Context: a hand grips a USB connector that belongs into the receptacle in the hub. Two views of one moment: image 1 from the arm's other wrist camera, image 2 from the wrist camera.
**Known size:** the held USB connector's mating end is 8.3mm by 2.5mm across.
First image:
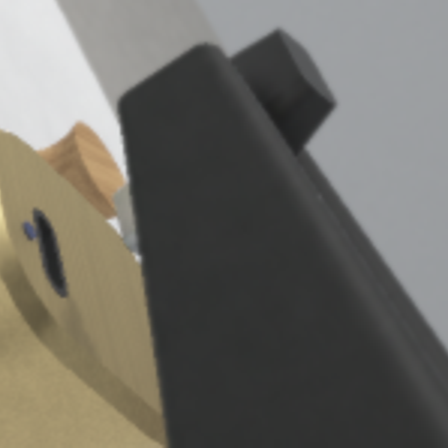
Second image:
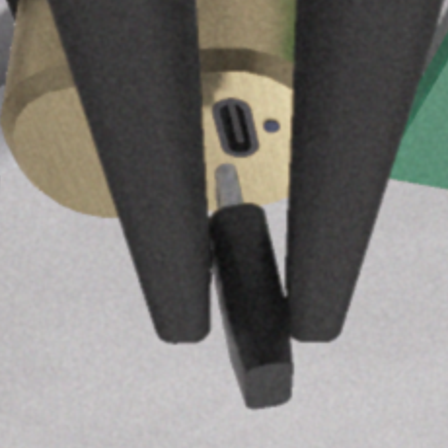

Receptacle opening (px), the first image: (49, 252)
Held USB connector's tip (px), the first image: (124, 224)
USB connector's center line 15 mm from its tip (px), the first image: (227, 134)
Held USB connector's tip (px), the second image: (225, 184)
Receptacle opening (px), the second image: (235, 128)
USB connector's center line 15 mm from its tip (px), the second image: (249, 297)
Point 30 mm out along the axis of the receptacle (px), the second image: (229, 350)
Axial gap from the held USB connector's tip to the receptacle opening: 0.88 cm
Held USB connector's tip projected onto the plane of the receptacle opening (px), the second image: (227, 124)
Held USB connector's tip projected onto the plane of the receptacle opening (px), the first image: (55, 263)

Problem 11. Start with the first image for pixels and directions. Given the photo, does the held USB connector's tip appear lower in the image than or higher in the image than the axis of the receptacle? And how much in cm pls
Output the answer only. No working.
0.12 cm lower

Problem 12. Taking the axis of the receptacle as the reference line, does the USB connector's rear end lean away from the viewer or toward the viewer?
Toward

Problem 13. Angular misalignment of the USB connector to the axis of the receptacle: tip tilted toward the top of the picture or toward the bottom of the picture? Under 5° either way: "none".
Down

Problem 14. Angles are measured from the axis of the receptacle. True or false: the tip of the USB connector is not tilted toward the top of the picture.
True

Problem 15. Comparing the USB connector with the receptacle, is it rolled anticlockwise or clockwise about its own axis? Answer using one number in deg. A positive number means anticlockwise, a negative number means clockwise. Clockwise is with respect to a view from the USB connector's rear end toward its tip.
-9.0
